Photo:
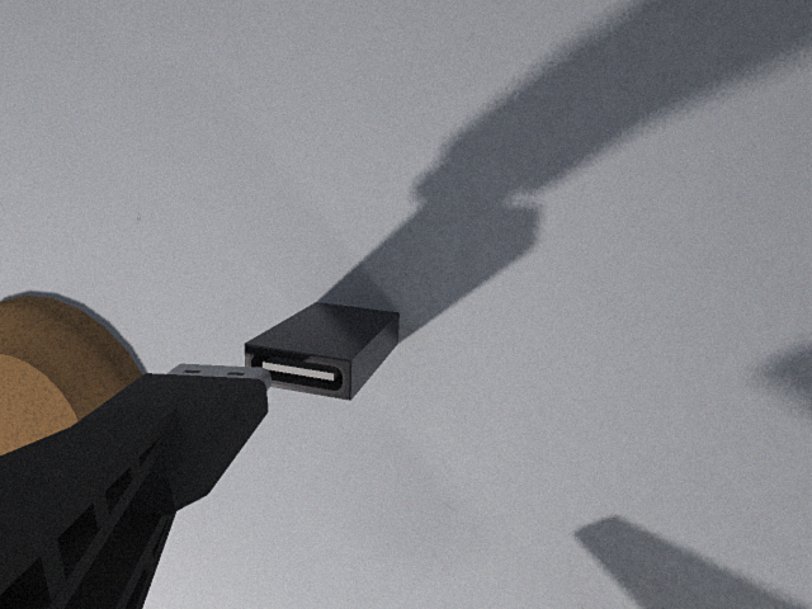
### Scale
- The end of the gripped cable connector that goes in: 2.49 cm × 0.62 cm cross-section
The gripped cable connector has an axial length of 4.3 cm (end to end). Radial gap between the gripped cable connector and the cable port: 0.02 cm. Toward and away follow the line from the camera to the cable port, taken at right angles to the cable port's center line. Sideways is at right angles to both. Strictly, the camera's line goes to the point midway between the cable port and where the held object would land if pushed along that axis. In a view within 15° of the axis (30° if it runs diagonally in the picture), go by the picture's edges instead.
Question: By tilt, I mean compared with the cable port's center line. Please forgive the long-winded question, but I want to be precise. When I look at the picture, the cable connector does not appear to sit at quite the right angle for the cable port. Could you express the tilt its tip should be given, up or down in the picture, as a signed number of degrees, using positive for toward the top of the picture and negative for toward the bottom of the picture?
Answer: -7°

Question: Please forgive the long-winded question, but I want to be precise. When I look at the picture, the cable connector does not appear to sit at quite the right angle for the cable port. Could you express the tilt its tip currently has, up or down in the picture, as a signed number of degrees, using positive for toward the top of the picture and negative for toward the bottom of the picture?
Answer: +7°

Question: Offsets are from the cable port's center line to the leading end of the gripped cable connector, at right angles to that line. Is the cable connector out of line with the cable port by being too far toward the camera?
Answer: No

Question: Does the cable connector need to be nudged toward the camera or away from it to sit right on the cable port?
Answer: Toward it

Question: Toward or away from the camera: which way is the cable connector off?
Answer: Away from the camera

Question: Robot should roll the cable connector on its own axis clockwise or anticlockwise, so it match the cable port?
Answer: clockwise

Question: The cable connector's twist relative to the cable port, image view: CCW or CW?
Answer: CCW

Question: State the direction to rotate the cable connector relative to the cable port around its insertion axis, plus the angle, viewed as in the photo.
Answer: clockwise, 3°

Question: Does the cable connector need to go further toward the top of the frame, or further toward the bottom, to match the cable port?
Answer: Further toward the bottom

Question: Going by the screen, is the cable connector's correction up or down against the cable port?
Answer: The correction is down on the screen.

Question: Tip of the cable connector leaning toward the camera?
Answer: No
